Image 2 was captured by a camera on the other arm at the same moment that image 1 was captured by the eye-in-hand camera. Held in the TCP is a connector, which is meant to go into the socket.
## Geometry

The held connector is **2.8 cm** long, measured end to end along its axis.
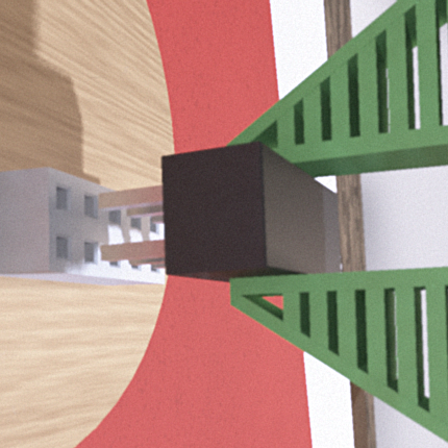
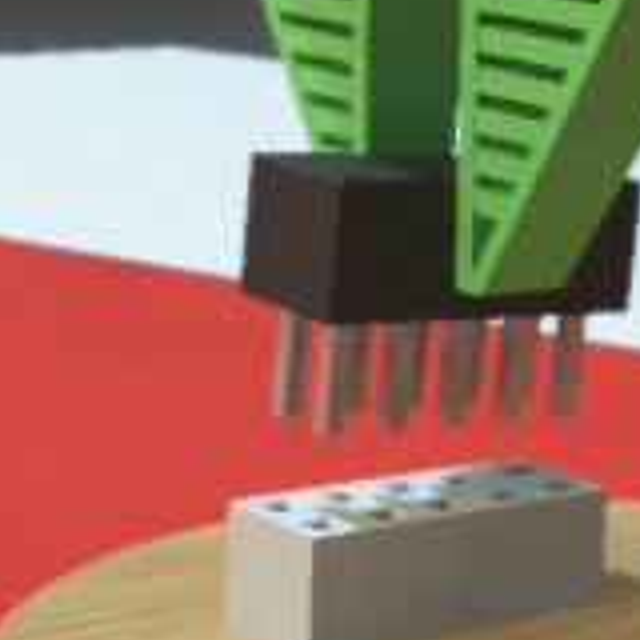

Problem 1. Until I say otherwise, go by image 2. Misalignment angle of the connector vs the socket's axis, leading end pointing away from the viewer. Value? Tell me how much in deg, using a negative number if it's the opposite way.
0
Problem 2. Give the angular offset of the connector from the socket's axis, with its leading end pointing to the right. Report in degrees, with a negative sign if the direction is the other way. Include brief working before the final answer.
Leading end at (427, 415)
20 mm back along its center line: (446, 239)
If it were straight, that would be at (435, 239)
The difference has a component of 10.7 px to the right
At about 9.12 px/mm, that's 10.7 / 9.12 = 1.2 mm
Its rear end leans asin(1.2 / 20) = 3° that way, so its leading end points to the left
Answer: -3
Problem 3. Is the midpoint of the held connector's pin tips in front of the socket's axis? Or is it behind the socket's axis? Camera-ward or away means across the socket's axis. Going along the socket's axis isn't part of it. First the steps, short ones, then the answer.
Image 2: leading end at (427, 415), socket at (424, 494)
Image 1: leading end at (155, 239), socket at (115, 234)
Let g be the gap along the axis, d the offset away from image 2's camera, and s the offset to the right in image 2
s ≈ 0.0 mm
In image 2 it looks 8.9 mm out along the axis: 0.96 g + 0.26 d = 8.9
In image 1 it looks 1.3 mm across the axis (down is positive): 0.71 d - 0.71 s = 1.3
Solving: g = 8.8 mm, d = 1.8 mm
Answer: behind
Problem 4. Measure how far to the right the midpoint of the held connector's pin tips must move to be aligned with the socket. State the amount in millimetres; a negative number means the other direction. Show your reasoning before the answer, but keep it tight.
Leading end at (427, 415), socket at (424, 494)
Gap along the axis ≈ 8.7 mm
Pushed straight in, it lands at (424, 490)
Its miss has a component of 0.4 px to the right
Scale that way ≈ 8.97 px/mm
Offset = 0.4 / 8.97 = 0.0 mm
Answer: 0.0
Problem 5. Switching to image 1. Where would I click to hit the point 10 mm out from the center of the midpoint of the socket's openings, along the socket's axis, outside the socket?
(164, 231)
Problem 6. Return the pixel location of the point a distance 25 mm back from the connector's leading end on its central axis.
(289, 225)
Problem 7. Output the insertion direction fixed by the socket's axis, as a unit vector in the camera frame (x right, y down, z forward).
[-0.94, 0.01, 0.34]
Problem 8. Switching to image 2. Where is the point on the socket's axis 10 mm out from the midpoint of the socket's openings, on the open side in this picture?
(427, 408)
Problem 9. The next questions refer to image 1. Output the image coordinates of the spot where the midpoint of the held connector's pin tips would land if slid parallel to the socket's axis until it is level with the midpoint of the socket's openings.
(111, 241)
